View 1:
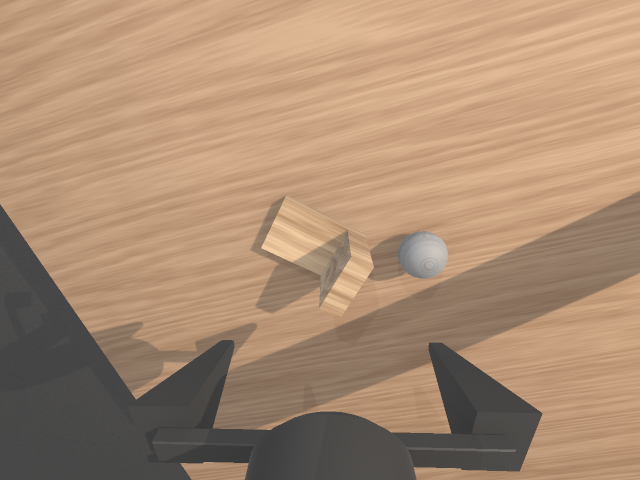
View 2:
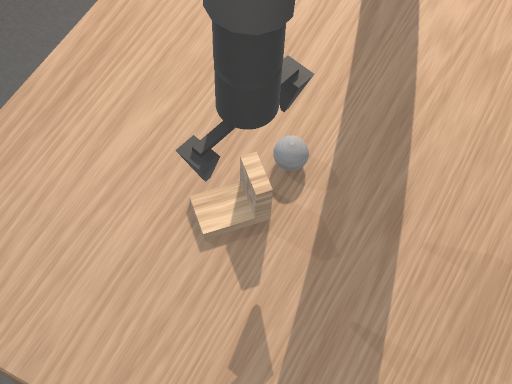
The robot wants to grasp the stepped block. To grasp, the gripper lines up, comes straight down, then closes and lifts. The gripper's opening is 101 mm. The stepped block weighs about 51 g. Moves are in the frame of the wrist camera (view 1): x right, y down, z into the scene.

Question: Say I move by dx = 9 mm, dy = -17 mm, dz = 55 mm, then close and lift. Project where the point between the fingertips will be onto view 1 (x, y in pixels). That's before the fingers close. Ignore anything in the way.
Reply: (340, 292)

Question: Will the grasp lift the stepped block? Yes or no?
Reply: No
